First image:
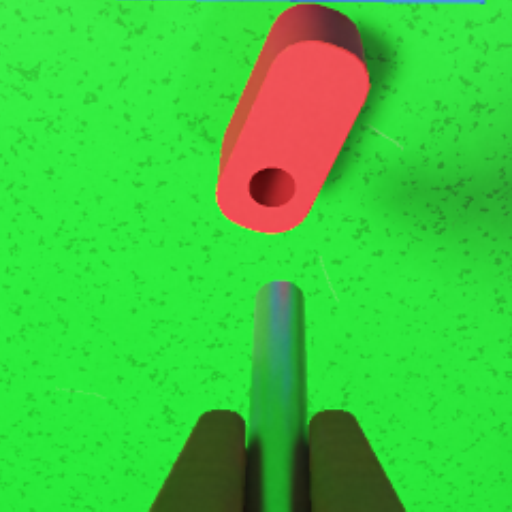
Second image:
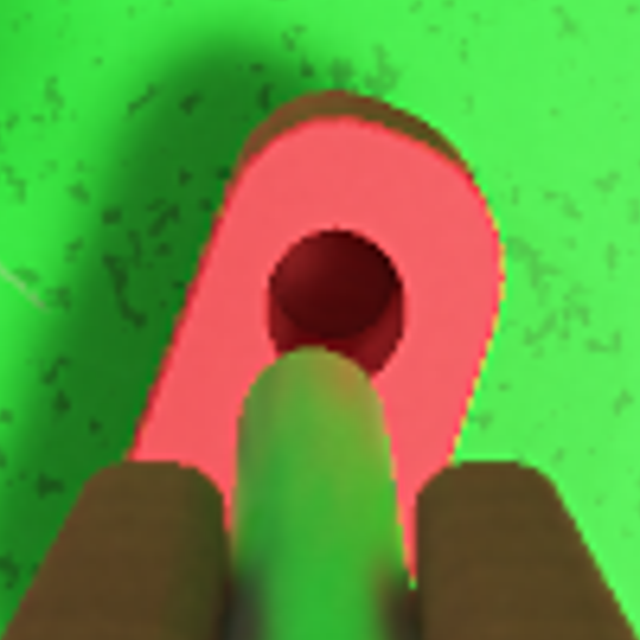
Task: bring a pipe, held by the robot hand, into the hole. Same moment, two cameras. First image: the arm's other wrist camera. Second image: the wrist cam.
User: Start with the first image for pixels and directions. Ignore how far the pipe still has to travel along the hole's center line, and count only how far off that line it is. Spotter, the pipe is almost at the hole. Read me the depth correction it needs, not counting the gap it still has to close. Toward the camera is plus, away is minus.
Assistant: -1 mm
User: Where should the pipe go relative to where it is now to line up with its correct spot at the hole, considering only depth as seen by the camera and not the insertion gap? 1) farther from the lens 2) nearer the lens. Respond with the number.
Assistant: 1
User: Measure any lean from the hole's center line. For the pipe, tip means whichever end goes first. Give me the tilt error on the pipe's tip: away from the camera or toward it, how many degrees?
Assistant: Away from the camera, 2°
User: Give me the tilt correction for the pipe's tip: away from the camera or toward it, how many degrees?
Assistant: Toward the camera, 2°
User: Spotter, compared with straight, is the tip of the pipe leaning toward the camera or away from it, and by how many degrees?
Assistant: Away from the camera, 2°
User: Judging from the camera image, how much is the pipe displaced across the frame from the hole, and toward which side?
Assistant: 2 mm toward the right
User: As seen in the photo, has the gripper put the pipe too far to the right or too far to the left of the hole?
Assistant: It has put it too far to the right.
